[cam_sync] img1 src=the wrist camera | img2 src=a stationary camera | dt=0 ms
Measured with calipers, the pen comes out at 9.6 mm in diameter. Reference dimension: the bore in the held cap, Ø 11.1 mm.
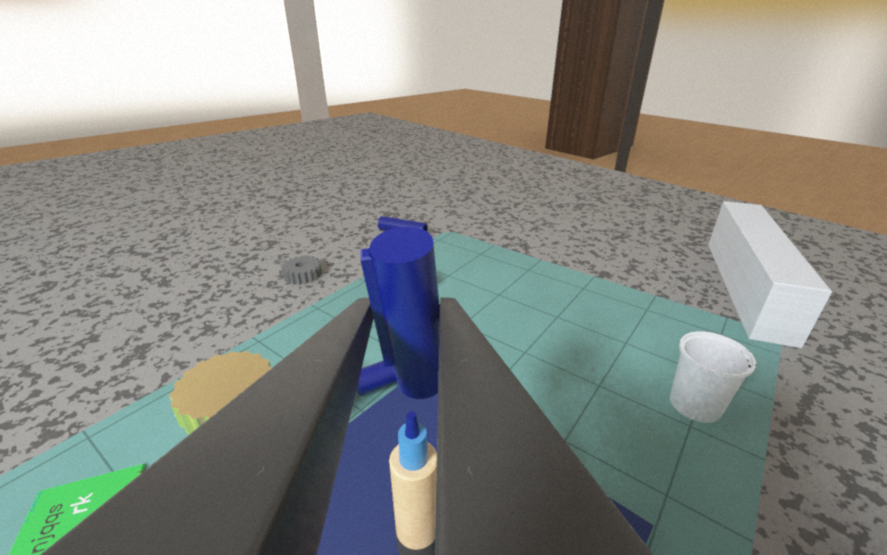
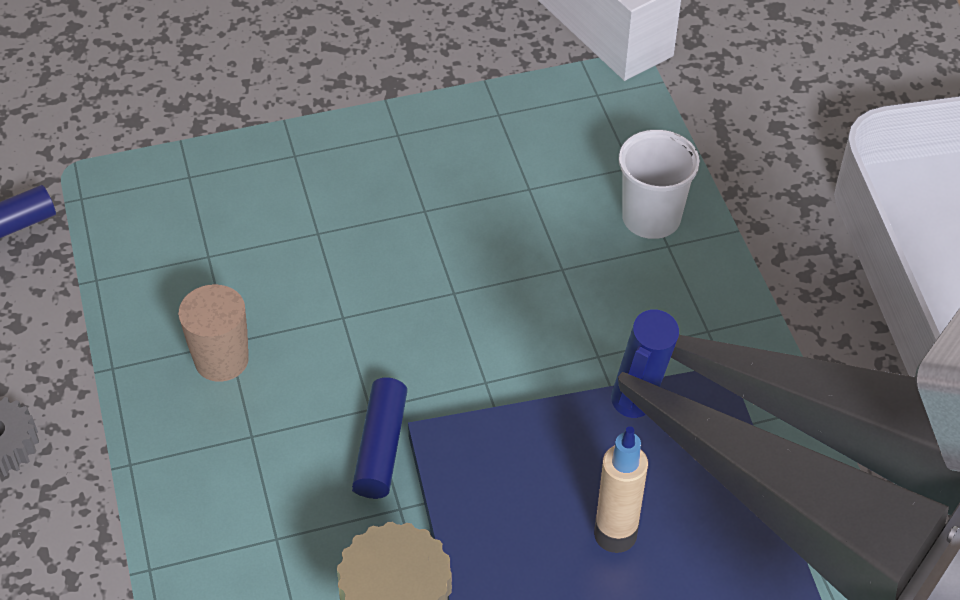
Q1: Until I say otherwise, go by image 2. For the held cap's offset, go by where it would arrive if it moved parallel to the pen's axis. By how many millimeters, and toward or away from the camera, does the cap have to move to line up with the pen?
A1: 4 mm toward the camera.

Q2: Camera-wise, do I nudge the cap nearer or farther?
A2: nearer

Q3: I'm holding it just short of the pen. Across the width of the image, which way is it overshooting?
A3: To the left.

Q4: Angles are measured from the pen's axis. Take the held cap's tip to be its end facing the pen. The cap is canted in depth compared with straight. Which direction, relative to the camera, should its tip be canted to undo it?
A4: Toward the camera

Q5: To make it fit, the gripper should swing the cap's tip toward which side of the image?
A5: Right

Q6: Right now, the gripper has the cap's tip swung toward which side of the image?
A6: Left

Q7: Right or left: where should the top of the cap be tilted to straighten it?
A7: left
